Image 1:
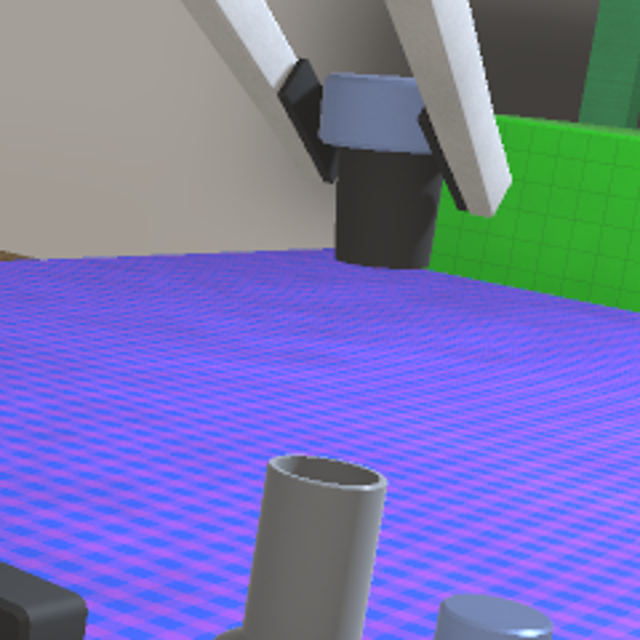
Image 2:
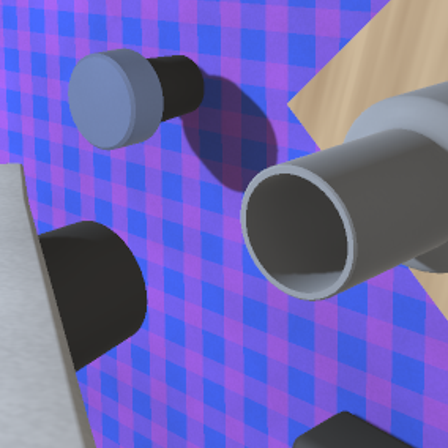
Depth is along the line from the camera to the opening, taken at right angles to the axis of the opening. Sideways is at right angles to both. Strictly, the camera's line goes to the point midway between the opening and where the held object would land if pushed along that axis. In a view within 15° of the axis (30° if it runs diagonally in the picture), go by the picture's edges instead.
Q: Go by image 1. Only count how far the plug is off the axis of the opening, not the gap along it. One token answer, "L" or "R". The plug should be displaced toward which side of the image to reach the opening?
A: L
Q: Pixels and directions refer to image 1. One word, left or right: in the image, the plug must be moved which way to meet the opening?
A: left
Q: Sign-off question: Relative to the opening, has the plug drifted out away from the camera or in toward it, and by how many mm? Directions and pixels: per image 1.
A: Out away from the camera, 1.9 mm
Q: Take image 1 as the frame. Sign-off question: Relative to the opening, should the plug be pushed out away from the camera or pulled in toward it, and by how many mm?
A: In toward the camera, 1.9 mm
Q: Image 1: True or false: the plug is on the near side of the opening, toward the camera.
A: False
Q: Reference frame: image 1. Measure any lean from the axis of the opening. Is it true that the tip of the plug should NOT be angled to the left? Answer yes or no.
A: no
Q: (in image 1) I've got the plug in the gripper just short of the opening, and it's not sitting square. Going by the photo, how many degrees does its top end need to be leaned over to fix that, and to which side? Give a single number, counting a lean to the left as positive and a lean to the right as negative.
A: -4°
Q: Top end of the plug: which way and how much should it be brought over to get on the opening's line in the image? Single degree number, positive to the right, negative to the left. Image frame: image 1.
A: 4°
